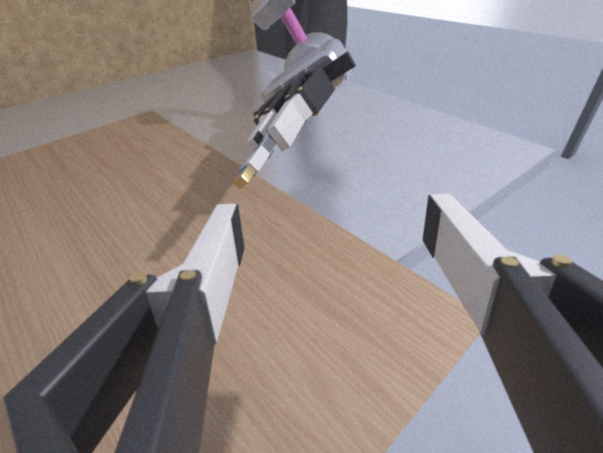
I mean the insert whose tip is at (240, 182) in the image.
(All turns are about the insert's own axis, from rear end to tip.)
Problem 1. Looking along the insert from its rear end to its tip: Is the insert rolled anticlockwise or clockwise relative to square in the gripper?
Clockwise

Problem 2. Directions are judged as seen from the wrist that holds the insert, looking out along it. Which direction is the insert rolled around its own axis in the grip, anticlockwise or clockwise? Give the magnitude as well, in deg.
10° clockwise
